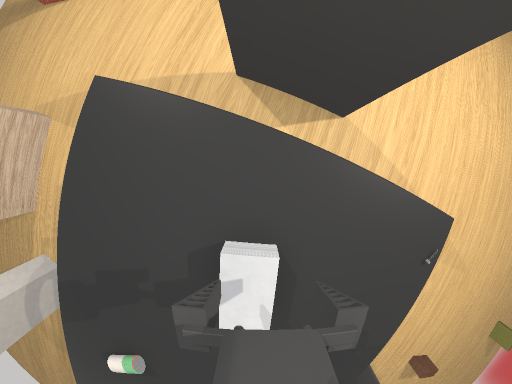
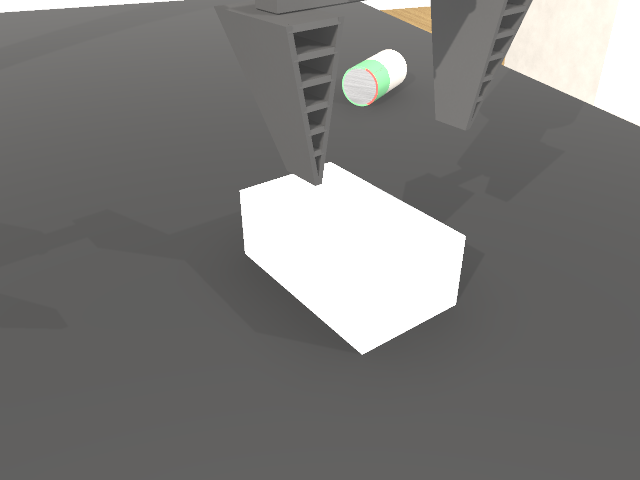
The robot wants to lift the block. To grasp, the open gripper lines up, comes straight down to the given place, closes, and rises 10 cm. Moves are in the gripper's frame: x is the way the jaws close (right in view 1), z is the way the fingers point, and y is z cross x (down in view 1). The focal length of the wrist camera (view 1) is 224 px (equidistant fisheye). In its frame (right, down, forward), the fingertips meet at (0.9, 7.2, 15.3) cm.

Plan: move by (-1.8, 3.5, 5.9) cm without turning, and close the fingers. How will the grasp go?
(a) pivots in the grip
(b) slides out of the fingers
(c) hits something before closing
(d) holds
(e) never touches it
d
